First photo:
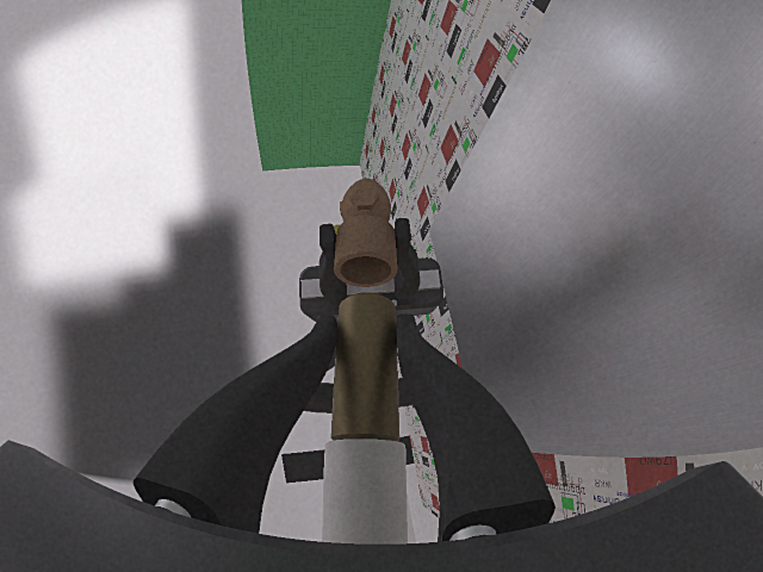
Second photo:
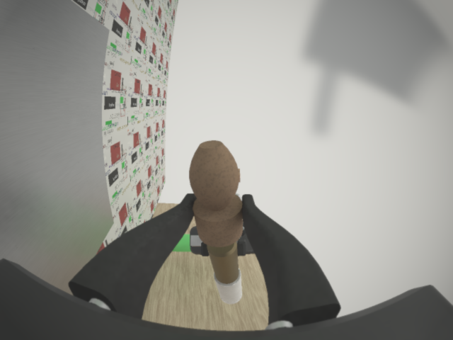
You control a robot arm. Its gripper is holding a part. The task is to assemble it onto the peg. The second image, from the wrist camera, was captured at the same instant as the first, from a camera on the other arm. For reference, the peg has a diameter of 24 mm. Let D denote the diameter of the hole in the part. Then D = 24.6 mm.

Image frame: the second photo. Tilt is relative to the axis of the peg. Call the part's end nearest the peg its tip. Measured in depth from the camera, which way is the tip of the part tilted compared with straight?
Toward the camera

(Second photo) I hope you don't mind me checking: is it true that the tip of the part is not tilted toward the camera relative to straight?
No

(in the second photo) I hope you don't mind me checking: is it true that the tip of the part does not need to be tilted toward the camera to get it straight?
Yes

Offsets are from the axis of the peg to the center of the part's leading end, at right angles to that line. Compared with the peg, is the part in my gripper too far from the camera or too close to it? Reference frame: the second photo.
It's too close to the camera.

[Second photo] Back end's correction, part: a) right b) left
b

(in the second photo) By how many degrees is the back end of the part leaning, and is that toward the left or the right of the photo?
2°, toward the right.
